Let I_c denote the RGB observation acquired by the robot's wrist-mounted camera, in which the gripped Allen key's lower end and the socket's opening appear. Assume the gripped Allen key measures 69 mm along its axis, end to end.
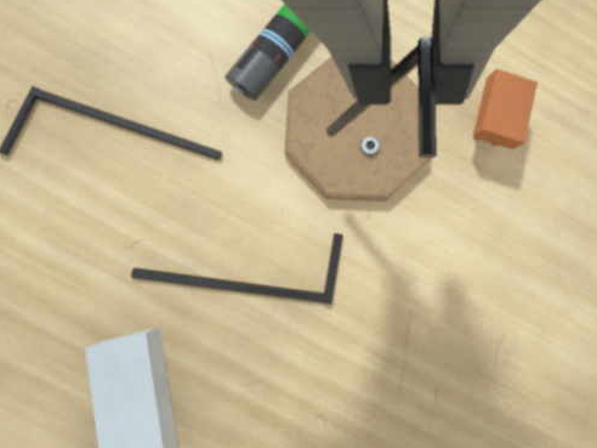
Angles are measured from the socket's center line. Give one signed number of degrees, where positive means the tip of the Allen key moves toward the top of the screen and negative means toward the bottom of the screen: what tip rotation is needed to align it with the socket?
3
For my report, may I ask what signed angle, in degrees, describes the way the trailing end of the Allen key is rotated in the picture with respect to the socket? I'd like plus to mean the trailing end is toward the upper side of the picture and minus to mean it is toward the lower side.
+3°
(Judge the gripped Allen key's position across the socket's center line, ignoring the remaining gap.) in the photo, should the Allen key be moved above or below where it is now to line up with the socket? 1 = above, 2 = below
1
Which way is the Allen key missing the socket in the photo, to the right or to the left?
It's missing it to the left.
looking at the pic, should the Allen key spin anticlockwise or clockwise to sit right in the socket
clockwise
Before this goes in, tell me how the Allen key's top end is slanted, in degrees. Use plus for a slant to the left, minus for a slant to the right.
-14°
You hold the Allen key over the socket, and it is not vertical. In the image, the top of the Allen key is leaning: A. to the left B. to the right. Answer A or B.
B
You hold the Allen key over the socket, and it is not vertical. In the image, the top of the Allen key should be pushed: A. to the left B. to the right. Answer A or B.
A
